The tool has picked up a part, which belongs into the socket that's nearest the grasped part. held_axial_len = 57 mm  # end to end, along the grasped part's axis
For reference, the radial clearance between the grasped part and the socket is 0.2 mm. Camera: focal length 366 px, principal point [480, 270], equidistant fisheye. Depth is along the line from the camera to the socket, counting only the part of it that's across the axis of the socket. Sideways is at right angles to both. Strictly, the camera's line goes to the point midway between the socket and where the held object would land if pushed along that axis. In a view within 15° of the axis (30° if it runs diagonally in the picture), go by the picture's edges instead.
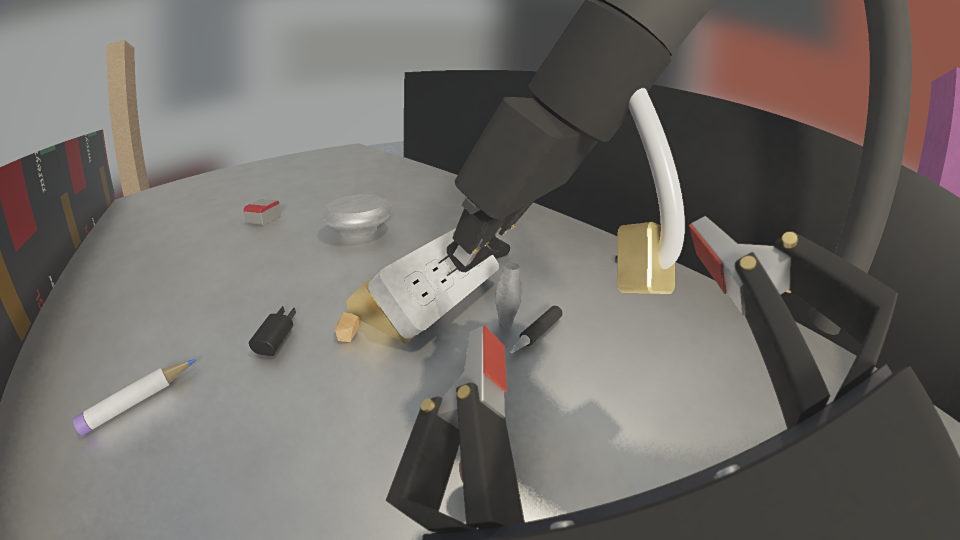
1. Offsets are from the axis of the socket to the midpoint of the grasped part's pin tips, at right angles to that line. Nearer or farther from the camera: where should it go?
farther
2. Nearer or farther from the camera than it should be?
nearer
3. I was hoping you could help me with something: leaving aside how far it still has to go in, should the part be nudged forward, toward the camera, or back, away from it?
back
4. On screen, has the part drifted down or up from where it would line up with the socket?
Up
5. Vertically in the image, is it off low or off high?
High
